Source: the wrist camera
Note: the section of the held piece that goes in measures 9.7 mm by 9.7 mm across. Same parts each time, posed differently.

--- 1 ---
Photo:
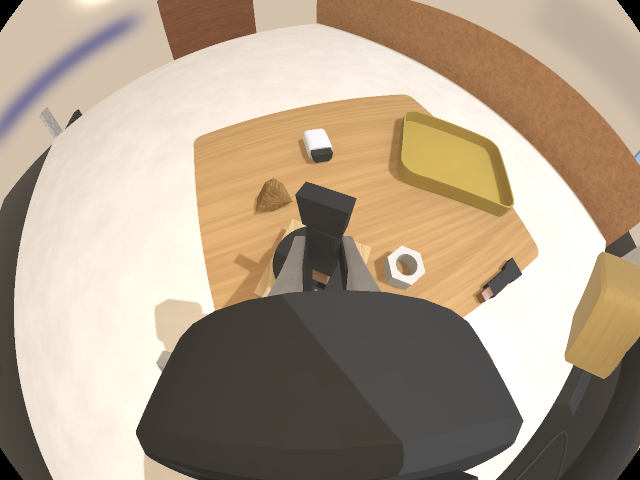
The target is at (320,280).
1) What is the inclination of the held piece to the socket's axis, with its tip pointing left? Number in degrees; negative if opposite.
-1

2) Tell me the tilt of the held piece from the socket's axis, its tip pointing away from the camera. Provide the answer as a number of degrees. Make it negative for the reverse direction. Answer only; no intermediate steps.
-8

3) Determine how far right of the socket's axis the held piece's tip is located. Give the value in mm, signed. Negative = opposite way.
1.4

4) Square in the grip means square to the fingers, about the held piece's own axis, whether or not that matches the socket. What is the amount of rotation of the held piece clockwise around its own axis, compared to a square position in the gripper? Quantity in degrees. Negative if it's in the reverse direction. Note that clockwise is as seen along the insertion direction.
26

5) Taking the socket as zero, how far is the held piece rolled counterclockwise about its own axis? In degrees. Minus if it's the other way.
-4
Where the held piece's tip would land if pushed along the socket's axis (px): (322,280)
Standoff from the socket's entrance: 9.6 mm

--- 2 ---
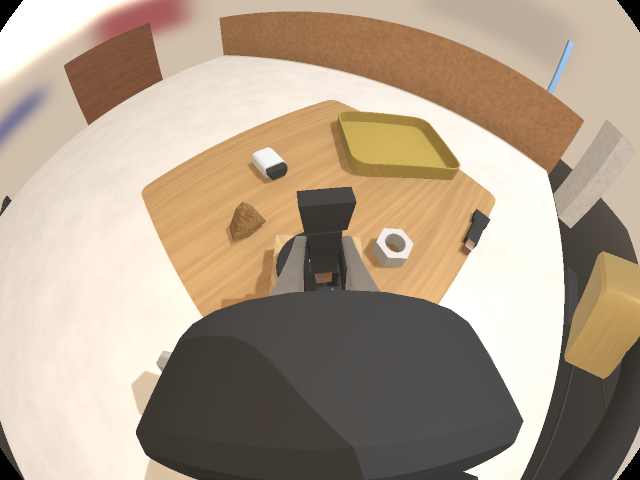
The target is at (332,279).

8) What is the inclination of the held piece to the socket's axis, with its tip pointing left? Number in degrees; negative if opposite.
-3

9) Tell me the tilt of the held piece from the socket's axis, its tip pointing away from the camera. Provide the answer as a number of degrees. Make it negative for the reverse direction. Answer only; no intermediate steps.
-2

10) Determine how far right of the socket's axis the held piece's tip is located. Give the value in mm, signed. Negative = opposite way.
-6.5

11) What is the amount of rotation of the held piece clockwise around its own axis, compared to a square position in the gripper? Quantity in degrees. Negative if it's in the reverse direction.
-8

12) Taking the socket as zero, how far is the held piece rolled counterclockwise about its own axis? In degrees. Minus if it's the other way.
8
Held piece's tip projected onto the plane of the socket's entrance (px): (322,280)
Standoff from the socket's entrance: 6.9 mm

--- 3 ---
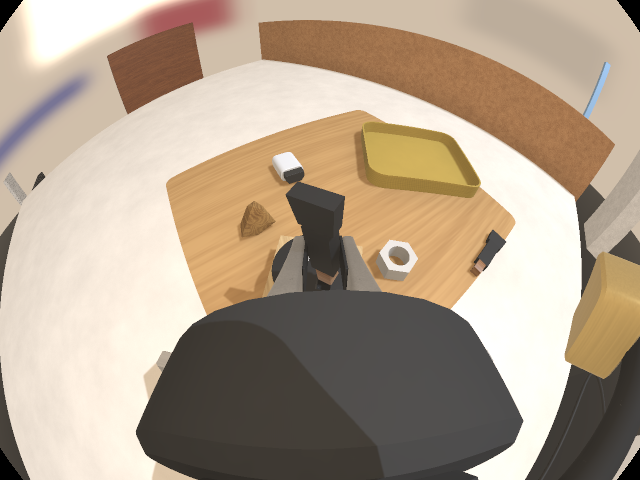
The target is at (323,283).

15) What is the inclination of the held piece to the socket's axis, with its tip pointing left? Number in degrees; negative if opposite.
-7

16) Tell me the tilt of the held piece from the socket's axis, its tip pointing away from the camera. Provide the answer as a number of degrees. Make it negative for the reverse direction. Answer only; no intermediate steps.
-1

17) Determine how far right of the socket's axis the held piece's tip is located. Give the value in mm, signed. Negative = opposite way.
3.0

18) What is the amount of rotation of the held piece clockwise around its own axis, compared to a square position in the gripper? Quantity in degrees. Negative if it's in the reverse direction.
31

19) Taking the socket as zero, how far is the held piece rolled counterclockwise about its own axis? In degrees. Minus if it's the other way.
-22
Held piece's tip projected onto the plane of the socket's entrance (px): (327,283)
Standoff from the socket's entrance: 10.3 mm
